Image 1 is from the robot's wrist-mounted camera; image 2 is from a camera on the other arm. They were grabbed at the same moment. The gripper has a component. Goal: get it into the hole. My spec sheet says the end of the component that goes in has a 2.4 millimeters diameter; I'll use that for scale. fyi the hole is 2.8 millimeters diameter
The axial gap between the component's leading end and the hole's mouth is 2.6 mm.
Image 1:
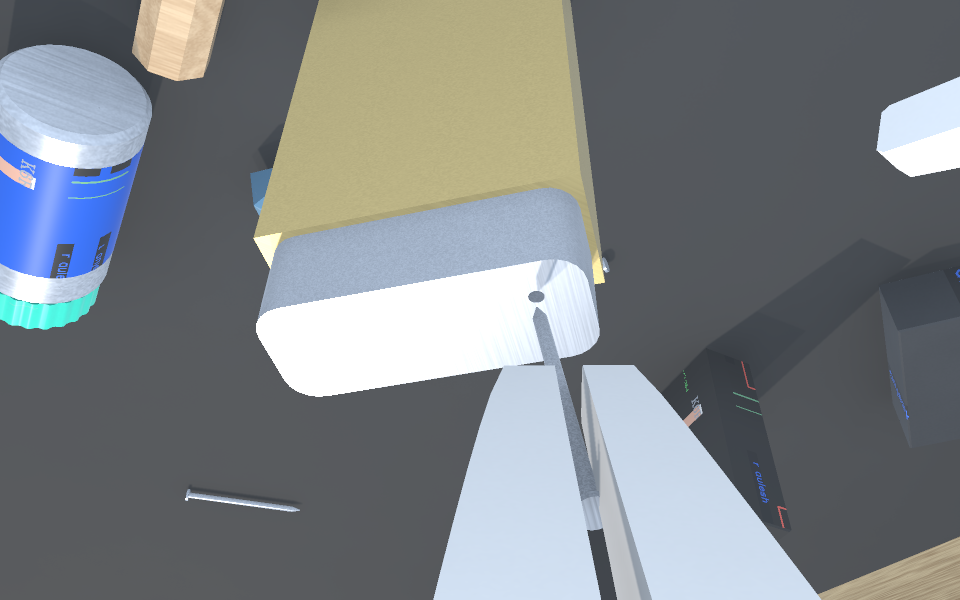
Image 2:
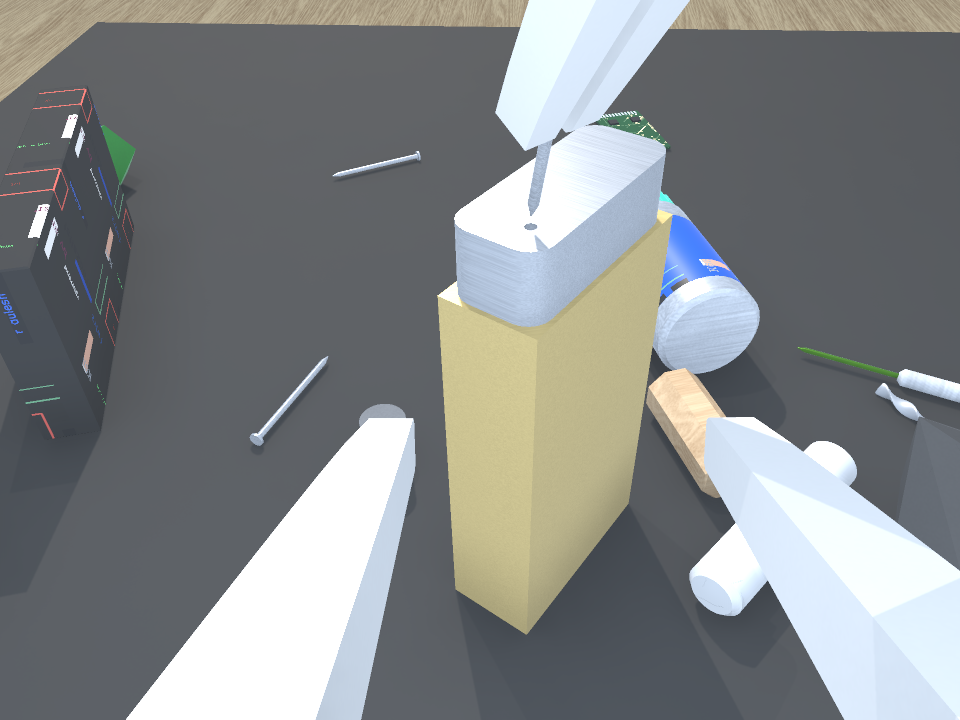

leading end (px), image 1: [536, 307]
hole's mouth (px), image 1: [536, 296]
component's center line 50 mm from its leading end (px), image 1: [593, 509]
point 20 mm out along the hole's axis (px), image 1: [540, 388]
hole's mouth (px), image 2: [530, 226]
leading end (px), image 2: [531, 215]
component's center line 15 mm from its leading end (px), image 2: [541, 160]
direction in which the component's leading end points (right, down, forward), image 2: [-0.09, 0.55, 0.83]
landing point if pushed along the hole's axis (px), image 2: [530, 226]
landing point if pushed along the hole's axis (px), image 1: [536, 296]
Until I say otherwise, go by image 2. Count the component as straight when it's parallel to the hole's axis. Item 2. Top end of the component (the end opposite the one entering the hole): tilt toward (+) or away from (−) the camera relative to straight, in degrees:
15°
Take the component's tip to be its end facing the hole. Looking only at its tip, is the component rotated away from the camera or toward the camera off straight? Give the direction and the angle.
Away from the camera, 15°
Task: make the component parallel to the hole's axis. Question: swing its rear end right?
no
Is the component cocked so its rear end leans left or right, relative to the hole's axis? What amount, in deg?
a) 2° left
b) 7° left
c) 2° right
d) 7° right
d
